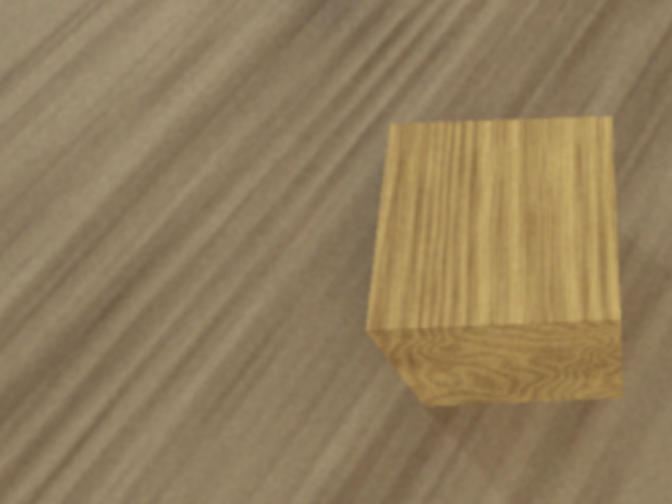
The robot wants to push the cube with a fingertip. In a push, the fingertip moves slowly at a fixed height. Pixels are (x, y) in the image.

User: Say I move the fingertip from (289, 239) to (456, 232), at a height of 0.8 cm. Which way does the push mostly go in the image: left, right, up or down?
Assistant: right

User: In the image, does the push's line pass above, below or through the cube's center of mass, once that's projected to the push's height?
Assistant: Above it

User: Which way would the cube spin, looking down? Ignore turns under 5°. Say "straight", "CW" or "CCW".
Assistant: CW
